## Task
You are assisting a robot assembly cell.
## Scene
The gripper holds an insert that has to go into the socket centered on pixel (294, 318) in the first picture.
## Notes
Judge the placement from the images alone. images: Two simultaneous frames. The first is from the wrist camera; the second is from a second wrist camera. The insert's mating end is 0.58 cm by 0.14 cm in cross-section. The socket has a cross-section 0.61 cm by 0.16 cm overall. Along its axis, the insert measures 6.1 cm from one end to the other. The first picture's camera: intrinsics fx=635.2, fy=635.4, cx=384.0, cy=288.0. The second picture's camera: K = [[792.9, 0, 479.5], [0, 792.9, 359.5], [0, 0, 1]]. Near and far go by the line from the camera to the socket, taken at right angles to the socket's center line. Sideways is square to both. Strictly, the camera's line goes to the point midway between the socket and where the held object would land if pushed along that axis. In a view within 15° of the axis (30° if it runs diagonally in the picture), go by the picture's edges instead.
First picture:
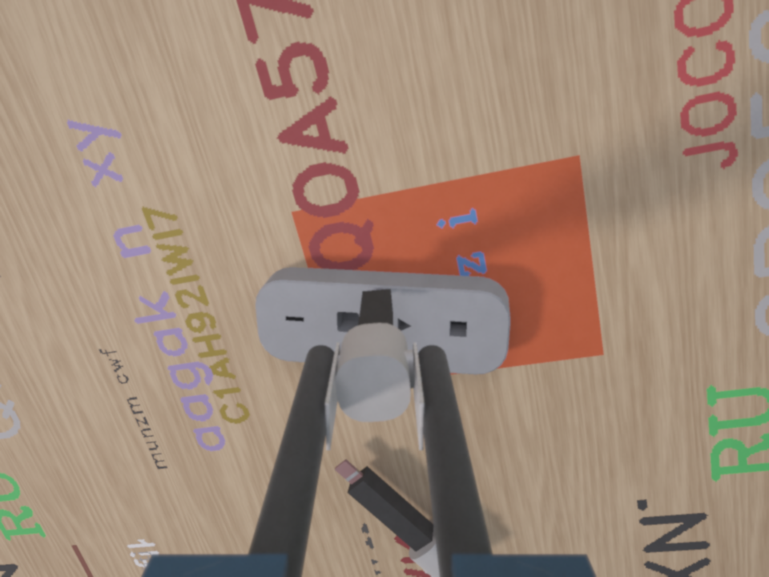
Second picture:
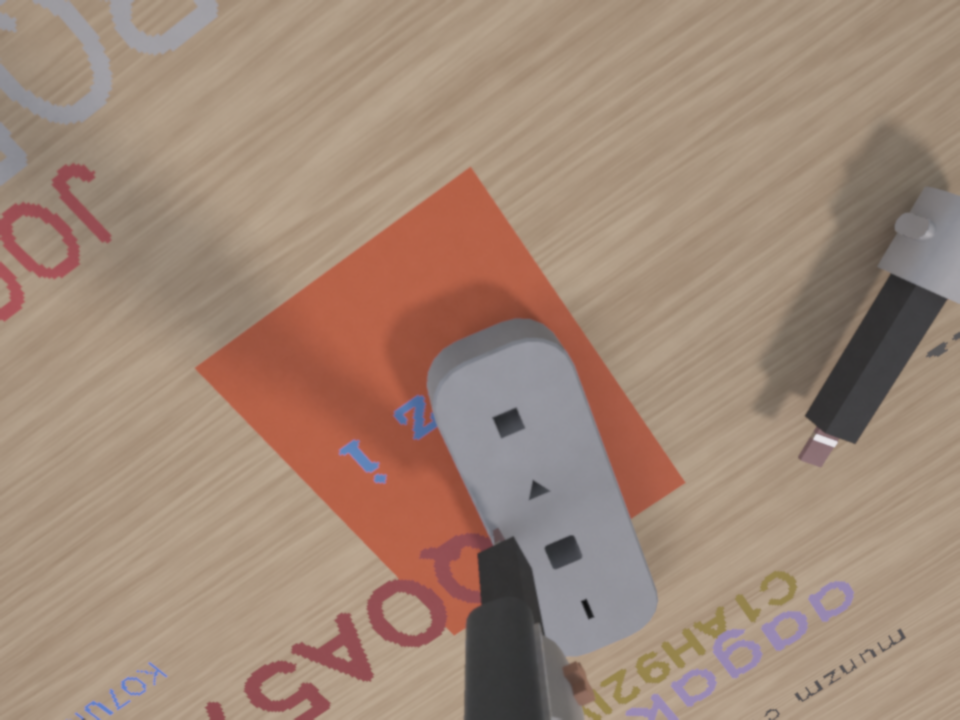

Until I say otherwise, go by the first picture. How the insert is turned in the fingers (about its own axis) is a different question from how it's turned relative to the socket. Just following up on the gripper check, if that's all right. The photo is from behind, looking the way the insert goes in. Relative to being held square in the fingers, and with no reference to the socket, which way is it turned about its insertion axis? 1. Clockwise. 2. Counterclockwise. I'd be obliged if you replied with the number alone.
2
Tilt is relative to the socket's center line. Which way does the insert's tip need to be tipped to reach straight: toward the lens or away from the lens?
Toward the lens, by 7°.
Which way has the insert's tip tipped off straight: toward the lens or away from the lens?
Away from the lens, by 7°.
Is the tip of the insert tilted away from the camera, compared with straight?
Yes
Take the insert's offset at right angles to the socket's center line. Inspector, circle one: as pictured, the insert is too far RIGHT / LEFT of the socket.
Right
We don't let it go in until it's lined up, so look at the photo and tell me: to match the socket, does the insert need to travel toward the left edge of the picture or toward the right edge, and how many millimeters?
Toward the left edge, 19.9 mm
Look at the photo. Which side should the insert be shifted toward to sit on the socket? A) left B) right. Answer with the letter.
A
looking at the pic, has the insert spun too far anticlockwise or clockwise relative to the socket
anticlockwise
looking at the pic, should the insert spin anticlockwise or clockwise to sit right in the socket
clockwise
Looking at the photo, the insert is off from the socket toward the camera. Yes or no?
Yes
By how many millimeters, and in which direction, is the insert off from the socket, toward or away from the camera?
21.8 mm toward the camera
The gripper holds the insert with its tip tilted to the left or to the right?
The tip is tilted to the left.
